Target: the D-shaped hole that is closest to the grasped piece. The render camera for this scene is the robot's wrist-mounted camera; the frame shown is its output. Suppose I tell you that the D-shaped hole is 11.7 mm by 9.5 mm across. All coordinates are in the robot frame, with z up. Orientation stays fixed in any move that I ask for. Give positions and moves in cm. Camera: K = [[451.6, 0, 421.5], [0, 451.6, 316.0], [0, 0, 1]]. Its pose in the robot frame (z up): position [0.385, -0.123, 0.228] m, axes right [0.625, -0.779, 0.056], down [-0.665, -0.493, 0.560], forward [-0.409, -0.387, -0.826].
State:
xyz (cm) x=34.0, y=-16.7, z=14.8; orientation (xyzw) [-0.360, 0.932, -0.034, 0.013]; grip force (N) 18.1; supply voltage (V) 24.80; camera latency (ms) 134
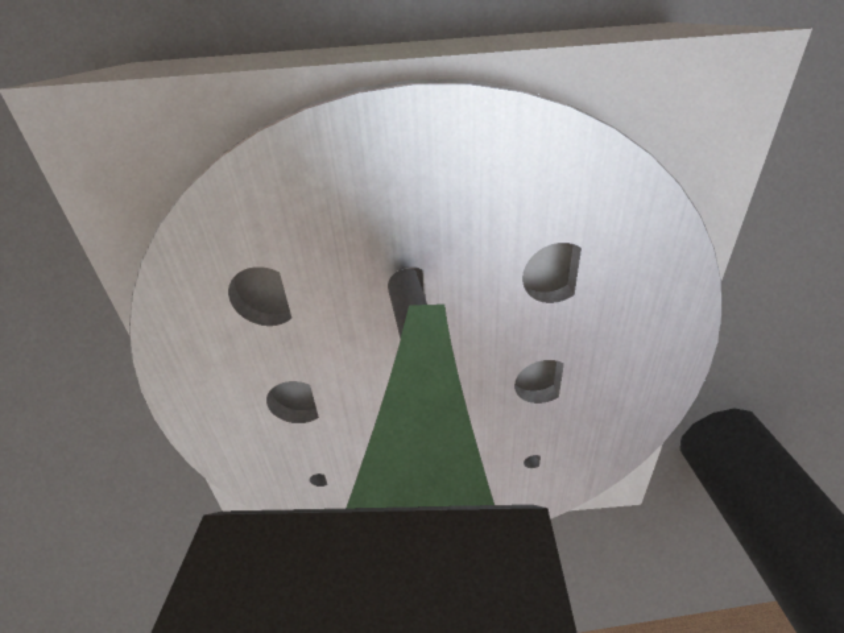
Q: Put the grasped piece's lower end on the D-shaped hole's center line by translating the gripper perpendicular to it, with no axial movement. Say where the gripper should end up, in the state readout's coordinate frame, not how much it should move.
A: x=33.9, y=-17.0, z=14.8
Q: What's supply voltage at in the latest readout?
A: 24.80 V
